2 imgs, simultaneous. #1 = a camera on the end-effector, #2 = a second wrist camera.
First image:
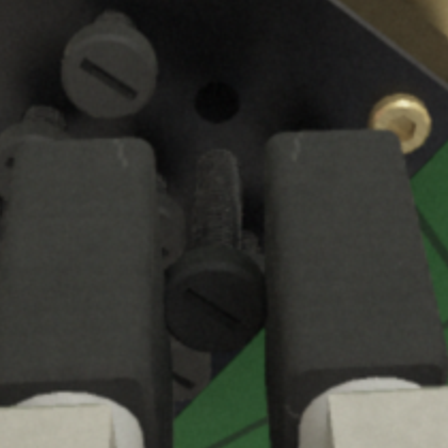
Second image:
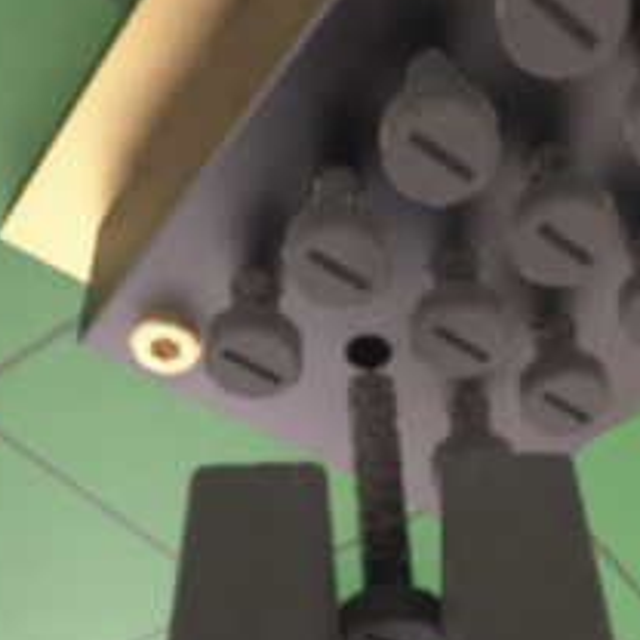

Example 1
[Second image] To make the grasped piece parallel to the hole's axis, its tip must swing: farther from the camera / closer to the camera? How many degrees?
farther, 6°
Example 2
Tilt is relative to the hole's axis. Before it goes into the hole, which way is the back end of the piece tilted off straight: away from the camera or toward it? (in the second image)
The back end is tilted 6° away from the camera.
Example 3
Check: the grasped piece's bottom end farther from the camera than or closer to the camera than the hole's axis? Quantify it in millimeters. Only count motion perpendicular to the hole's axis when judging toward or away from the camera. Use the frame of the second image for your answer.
closer, 2.9 mm
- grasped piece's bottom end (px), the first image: [219, 169]
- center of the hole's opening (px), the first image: [217, 102]
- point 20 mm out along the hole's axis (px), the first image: [224, 223]
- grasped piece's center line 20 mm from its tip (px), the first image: [215, 285]
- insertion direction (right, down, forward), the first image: [-0.06, -0.59, 0.80]
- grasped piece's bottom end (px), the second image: [370, 385]
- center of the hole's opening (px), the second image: [368, 352]
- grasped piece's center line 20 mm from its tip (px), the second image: [389, 600]
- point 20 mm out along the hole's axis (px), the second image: [374, 533]
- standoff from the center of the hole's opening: 7.0 mm
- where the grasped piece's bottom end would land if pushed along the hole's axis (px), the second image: [368, 326]
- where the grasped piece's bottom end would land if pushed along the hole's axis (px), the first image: [216, 130]
